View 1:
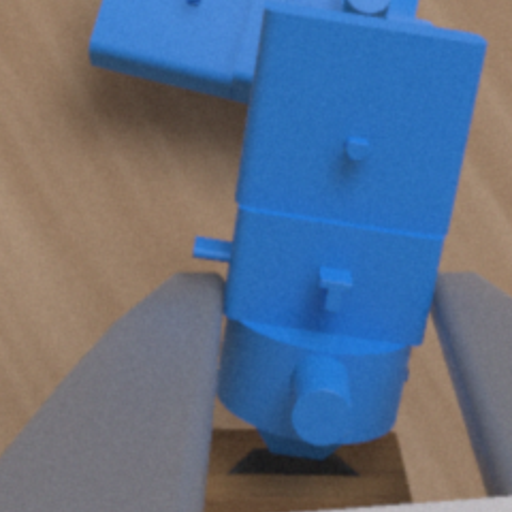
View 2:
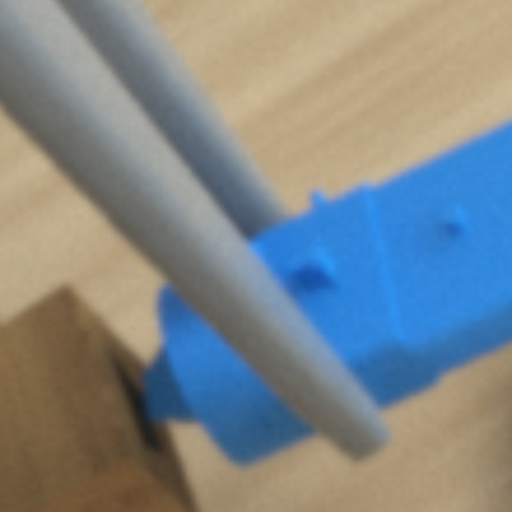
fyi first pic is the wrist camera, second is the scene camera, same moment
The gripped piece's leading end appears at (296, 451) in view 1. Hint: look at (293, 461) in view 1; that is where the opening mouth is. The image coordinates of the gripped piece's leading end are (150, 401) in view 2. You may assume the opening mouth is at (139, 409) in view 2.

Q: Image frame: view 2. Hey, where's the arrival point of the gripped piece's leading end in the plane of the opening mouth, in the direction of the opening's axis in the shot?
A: (138, 409)
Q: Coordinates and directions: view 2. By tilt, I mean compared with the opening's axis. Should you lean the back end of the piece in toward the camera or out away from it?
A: away
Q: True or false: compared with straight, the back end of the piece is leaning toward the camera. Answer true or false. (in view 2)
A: true
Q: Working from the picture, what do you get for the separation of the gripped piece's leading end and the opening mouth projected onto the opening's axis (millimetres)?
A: 1.6 mm
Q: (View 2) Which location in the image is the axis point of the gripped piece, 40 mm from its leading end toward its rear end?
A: (487, 242)
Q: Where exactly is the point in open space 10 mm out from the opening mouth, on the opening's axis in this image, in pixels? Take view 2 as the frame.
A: (218, 361)
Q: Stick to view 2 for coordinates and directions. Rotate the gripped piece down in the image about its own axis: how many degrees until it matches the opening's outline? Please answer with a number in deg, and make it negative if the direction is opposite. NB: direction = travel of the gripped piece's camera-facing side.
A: +1.5
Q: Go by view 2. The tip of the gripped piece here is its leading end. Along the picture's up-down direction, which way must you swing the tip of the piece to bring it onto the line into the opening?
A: Downward
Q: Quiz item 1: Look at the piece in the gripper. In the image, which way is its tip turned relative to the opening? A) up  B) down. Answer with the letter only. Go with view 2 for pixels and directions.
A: A
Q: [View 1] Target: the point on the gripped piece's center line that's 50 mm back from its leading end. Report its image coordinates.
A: (372, 35)
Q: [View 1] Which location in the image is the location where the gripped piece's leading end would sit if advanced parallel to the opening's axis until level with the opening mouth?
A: (296, 463)
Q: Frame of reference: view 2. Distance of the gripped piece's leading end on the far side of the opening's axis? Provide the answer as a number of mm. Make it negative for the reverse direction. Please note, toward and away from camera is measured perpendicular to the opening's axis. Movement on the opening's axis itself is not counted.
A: -0.6
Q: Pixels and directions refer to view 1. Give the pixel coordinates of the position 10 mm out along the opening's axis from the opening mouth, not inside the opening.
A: (296, 385)
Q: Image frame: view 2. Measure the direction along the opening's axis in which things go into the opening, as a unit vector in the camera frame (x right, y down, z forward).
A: [-0.82, 0.49, 0.30]
